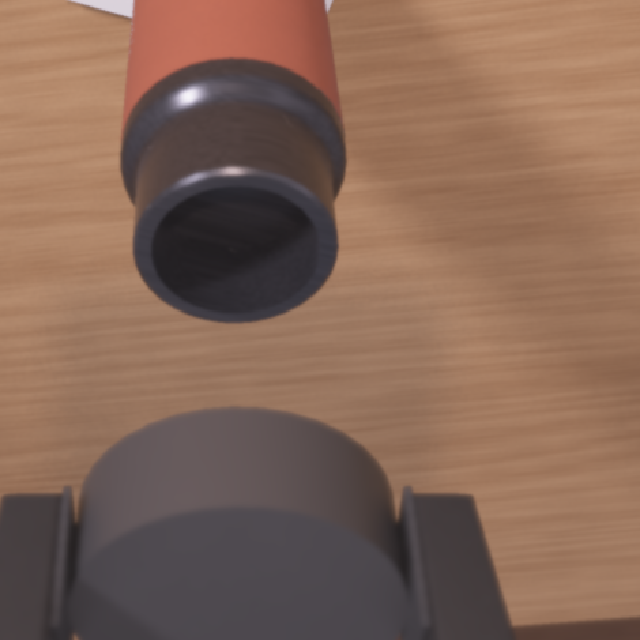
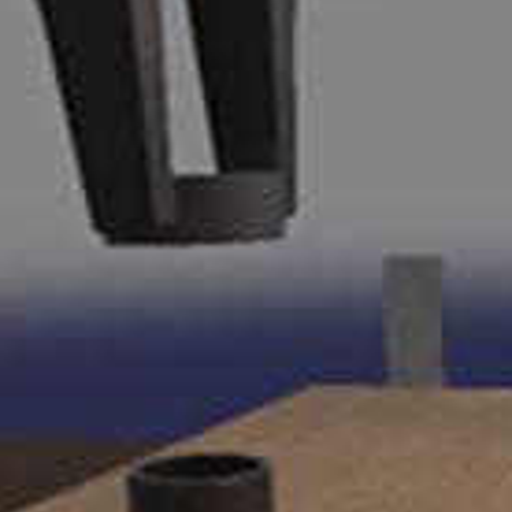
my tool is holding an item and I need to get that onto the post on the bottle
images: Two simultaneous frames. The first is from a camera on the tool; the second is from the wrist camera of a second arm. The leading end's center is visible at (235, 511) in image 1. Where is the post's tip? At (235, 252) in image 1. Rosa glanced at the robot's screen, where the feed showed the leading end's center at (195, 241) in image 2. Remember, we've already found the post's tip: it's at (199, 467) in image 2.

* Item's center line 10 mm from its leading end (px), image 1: (237, 599)
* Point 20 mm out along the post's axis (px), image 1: (238, 369)
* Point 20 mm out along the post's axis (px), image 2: (194, 355)
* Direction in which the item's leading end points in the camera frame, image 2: [0.04, 0.99, 0.12]
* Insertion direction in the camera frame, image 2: [0.04, 0.99, 0.12]
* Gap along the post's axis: 40.1 mm
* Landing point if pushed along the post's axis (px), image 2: (206, 466)
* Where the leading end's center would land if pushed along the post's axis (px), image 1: (229, 246)

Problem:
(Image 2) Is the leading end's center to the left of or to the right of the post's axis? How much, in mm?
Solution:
1.2 mm right

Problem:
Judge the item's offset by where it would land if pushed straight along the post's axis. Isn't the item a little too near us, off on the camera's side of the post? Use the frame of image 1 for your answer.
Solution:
Yes

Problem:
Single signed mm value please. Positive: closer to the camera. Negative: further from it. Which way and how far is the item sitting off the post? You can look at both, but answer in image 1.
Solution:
1.0
